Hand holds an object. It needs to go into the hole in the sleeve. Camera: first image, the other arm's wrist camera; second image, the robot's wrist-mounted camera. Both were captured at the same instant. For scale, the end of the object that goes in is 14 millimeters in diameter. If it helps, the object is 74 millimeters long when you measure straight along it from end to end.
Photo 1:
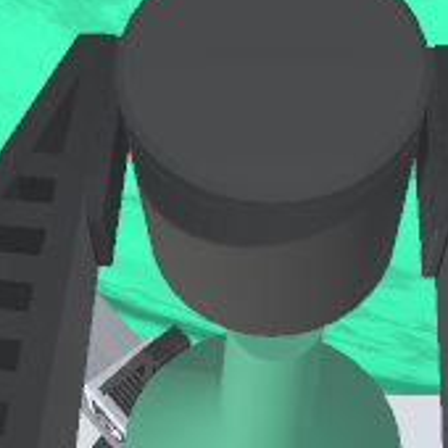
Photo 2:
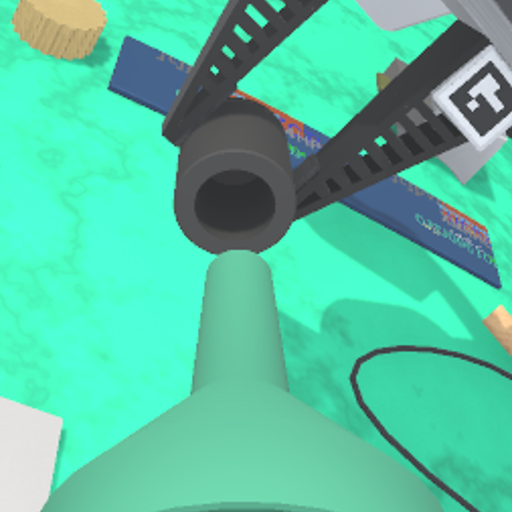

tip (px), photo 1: [276, 317]
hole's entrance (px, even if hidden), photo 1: [273, 224]
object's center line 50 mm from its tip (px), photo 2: [240, 492]
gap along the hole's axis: 25.6 mm
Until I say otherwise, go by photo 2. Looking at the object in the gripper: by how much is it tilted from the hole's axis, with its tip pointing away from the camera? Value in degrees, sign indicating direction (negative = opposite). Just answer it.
2.1
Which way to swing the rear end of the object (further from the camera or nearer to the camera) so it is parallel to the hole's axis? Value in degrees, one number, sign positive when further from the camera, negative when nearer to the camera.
2.1
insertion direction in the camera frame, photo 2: [-0.01, -0.66, 0.75]
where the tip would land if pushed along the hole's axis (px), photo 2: [237, 207]
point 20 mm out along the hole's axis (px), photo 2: [236, 260]
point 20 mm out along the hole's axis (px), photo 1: [272, 299]
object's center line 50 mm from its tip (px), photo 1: [265, 430]
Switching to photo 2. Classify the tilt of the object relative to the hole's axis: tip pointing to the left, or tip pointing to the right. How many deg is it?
right, 0.4°
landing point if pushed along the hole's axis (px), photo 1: [277, 225]
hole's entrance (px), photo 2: [235, 206]
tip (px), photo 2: [238, 278]
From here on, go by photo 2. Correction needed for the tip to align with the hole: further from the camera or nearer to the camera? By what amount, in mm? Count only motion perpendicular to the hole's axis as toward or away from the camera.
nearer, 0.2 mm
